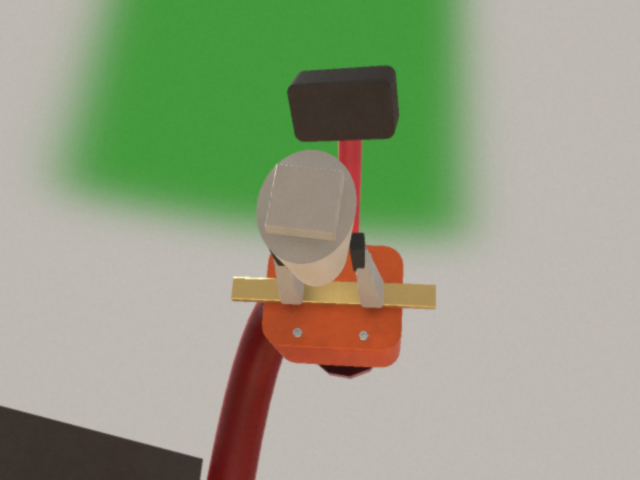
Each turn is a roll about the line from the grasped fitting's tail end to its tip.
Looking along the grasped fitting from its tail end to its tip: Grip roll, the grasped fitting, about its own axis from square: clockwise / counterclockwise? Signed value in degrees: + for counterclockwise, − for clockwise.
5

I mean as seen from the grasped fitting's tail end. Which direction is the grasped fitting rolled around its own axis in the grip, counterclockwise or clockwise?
counterclockwise

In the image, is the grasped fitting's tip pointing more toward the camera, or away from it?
toward

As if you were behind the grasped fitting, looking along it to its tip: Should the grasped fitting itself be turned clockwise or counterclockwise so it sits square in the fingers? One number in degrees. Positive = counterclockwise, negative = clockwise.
-5

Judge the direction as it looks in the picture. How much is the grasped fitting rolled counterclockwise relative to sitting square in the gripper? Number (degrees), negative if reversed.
-5
